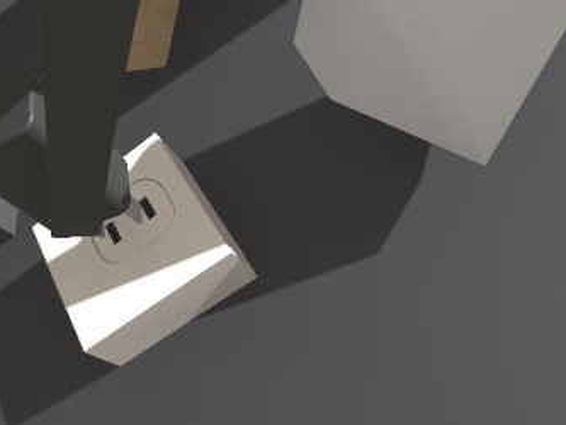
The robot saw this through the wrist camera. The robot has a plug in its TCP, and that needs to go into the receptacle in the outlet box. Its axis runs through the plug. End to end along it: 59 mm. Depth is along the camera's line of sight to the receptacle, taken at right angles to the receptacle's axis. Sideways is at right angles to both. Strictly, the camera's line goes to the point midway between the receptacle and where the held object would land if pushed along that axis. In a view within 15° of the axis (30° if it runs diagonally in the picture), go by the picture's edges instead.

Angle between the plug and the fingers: 35 deg

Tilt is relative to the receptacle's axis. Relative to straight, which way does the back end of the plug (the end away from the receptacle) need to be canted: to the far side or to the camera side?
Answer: Camera side
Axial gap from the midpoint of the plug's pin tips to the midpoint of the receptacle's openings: 4.3 mm
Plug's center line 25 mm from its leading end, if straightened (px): (75, 187)

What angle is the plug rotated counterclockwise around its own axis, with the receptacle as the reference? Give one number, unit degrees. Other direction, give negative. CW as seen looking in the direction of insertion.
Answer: -19

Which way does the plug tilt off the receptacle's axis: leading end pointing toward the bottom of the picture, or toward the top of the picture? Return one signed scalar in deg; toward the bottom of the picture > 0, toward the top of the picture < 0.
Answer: +1

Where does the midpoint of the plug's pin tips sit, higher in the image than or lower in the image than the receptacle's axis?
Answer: Lower

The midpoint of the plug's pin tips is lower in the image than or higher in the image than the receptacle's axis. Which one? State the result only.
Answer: Lower
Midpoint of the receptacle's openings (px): (130, 220)
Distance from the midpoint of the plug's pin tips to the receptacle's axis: 2.1 mm
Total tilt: 4 deg
